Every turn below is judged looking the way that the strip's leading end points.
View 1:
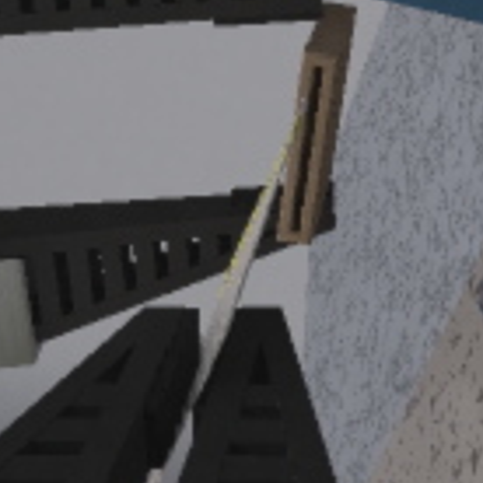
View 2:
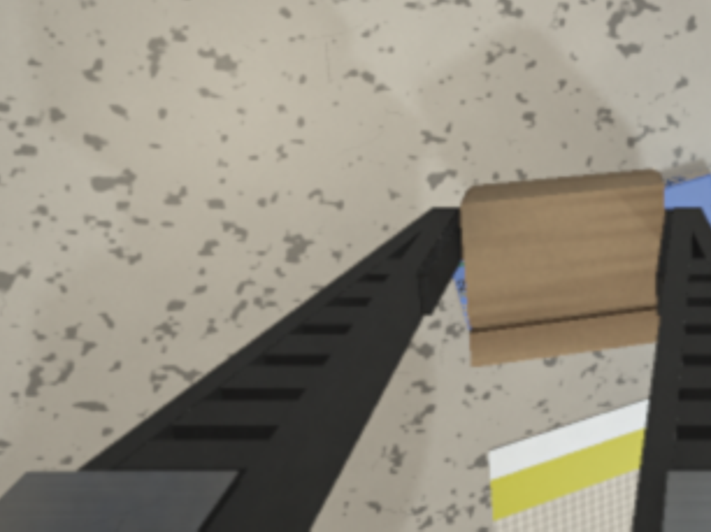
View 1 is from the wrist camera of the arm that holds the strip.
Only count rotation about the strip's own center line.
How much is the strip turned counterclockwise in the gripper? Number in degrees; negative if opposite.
-24
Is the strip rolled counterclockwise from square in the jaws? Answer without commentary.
no
